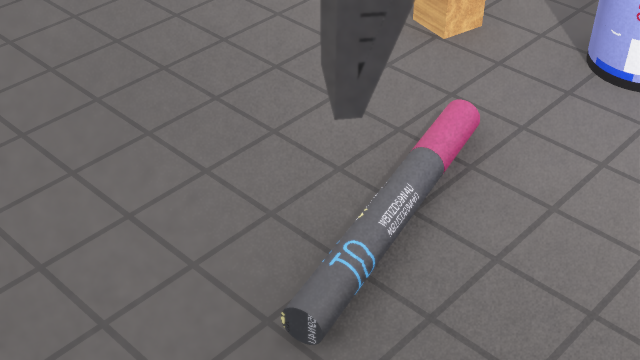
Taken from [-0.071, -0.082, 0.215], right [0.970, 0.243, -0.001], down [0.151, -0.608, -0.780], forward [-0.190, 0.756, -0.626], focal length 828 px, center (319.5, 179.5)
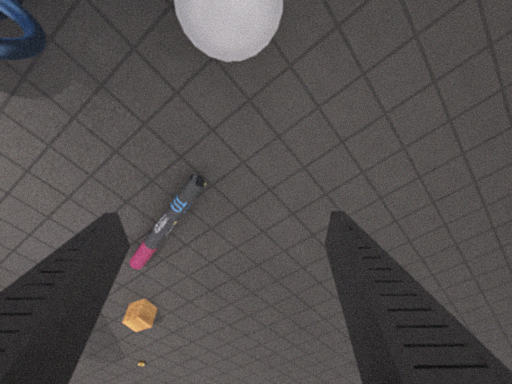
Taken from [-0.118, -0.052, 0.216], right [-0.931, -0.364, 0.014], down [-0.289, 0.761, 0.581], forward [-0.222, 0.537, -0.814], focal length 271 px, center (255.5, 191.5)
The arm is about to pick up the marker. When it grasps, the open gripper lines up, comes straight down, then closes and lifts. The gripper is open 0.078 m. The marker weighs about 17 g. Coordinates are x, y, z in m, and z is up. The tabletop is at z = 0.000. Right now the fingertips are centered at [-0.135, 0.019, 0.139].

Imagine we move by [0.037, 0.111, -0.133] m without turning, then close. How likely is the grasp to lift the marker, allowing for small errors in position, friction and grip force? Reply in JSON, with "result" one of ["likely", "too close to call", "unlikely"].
{"result": "likely"}

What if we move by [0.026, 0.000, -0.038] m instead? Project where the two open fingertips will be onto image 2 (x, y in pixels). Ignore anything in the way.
[98, 159] and [262, 159]

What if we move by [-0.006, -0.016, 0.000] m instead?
[147, 204] and [365, 202]

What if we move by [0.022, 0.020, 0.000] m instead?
[62, 250] and [255, 248]

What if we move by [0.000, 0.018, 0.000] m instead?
[119, 259] and [306, 257]
